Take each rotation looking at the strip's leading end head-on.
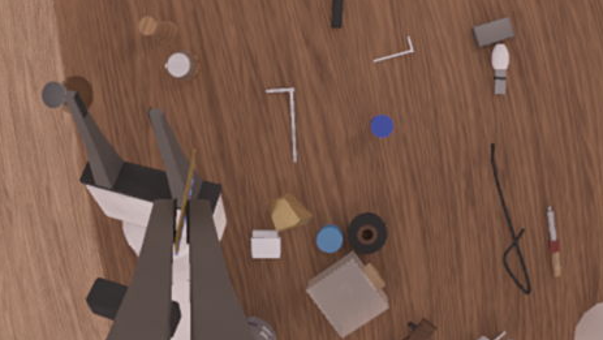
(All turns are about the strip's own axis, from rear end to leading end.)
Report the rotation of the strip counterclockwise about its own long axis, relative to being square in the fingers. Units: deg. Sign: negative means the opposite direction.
11
